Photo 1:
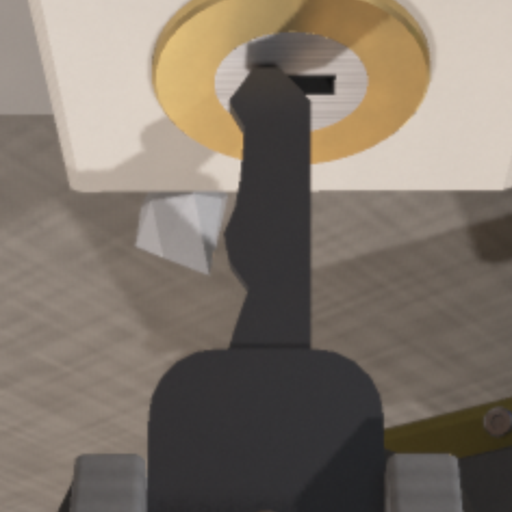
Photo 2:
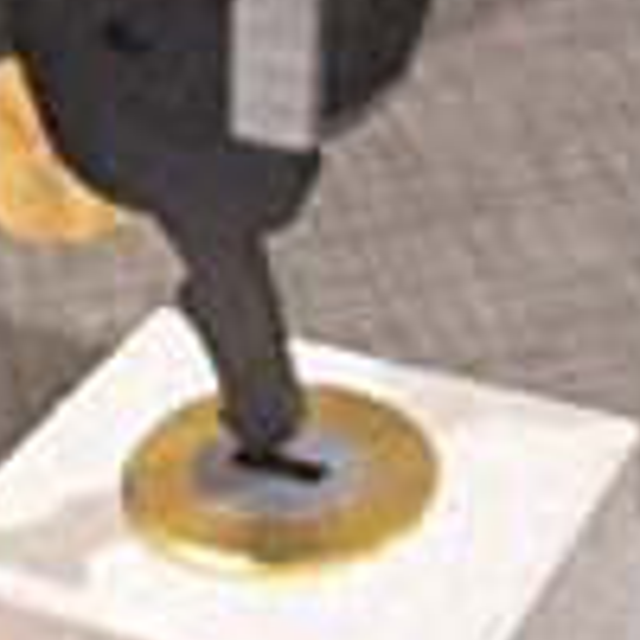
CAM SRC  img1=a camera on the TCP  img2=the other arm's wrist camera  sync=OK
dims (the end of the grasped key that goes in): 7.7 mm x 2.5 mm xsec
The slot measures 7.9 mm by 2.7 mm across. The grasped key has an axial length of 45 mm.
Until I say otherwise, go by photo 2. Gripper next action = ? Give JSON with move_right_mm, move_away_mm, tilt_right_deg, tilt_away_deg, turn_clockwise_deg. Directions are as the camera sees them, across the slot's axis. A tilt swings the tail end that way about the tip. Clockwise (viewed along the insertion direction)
{"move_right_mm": 0.9, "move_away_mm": -2.9, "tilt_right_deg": 8, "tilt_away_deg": 14, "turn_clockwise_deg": 0}
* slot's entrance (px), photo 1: (290, 84)
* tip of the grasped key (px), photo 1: (266, 73)
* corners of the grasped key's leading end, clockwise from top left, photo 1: (253, 67), (279, 67), (279, 79), (253, 79)
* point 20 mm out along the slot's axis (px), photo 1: (292, 274)
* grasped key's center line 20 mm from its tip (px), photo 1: (266, 293)
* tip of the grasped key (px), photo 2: (265, 440)
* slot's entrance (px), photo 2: (278, 465)
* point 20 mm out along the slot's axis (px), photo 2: (263, 239)
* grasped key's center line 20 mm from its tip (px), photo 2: (213, 260)
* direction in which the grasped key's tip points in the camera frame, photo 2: [0.18, 0.55, 0.81]
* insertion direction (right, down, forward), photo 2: [0.05, 0.75, 0.66]
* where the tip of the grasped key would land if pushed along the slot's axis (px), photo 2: (266, 445)
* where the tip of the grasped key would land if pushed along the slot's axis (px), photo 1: (266, 69)
